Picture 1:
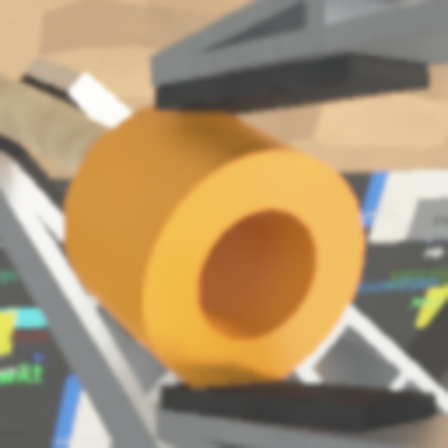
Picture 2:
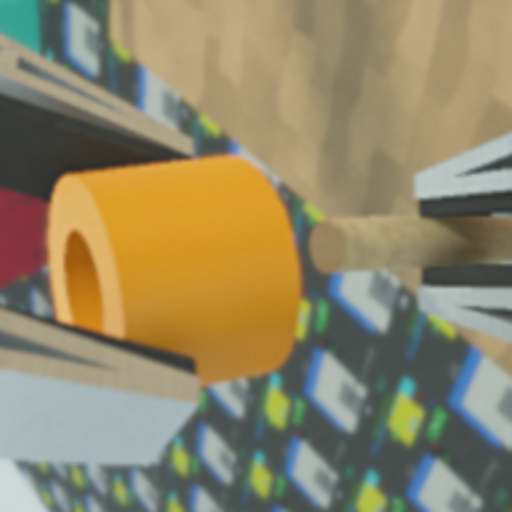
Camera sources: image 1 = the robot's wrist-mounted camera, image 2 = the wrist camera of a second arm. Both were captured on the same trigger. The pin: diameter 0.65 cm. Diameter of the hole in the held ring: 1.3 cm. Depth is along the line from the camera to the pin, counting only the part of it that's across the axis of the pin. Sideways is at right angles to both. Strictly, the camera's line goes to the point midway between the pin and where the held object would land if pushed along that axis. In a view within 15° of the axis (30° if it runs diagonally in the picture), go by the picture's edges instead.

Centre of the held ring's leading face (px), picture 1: (166, 209)
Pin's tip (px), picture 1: (106, 156)
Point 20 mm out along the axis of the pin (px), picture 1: (223, 219)
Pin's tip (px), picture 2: (327, 245)
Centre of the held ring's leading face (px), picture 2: (246, 264)
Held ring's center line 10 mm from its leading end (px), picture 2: (160, 279)
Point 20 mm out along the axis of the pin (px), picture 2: (181, 249)
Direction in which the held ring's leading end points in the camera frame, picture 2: [0.92, -0.13, 0.36]
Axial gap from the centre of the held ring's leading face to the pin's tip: 12 mm
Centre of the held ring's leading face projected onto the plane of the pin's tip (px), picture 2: (332, 261)
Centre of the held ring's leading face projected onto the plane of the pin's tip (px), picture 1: (98, 172)

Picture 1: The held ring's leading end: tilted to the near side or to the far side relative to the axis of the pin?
Far side

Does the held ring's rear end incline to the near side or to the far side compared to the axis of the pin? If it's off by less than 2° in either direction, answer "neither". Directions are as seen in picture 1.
Near side

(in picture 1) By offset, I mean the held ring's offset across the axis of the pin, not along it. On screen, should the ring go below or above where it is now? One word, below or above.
above

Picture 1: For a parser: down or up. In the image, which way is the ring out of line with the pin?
down

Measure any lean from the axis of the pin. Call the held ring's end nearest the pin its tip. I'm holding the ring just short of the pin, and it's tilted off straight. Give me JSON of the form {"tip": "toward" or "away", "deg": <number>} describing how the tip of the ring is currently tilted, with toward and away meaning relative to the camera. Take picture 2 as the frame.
{"tip": "toward", "deg": 9}

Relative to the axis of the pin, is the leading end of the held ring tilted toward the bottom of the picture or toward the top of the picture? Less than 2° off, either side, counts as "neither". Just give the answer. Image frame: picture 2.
Up
